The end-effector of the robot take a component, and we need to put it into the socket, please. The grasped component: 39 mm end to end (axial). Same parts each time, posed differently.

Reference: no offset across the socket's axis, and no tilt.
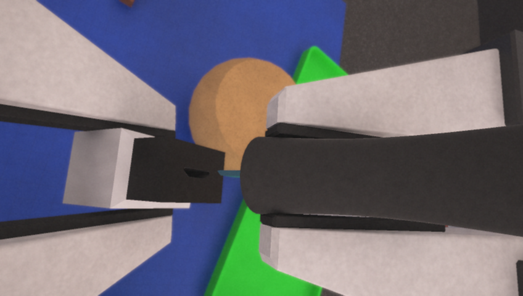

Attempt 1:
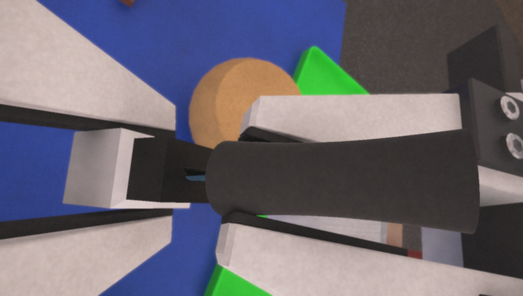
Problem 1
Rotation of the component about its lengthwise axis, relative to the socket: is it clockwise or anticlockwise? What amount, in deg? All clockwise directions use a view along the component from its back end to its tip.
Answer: anticlockwise, 8°
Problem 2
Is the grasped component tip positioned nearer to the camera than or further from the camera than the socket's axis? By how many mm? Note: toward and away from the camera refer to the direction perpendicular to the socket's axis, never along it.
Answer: nearer, 1.6 mm
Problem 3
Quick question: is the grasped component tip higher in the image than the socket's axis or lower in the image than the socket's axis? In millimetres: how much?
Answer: lower, 0.7 mm
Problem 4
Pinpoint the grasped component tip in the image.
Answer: [194, 177]

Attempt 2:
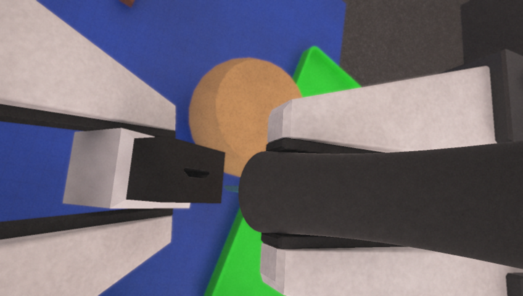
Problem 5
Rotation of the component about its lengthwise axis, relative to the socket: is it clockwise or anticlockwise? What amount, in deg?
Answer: clockwise, 3°
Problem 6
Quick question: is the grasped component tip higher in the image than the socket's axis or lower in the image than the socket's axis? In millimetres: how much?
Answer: lower, 2.5 mm
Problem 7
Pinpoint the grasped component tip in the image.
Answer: [233, 189]

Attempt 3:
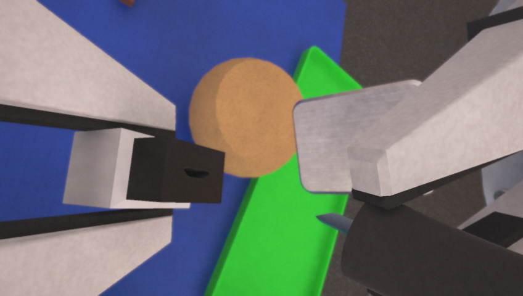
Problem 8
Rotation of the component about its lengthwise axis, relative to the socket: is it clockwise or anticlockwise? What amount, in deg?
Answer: anticlockwise, 8°
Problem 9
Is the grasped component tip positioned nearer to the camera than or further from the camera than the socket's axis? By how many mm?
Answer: further, 3.6 mm
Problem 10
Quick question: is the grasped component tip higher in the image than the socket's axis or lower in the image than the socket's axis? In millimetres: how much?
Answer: lower, 5.7 mm
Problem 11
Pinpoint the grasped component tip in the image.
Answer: [323, 216]

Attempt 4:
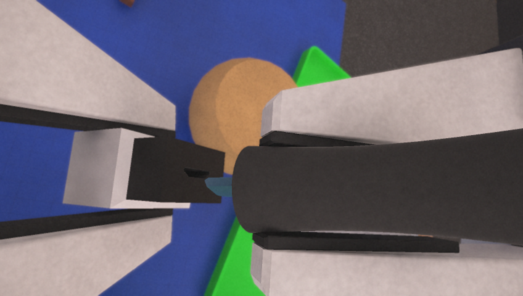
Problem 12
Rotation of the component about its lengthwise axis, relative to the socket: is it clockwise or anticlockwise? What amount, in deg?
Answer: clockwise, 21°
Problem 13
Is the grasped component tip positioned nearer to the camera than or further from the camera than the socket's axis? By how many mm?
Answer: nearer, 4.8 mm
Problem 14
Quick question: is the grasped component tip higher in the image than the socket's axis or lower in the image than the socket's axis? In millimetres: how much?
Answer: lower, 2.4 mm
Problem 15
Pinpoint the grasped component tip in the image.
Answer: [212, 189]
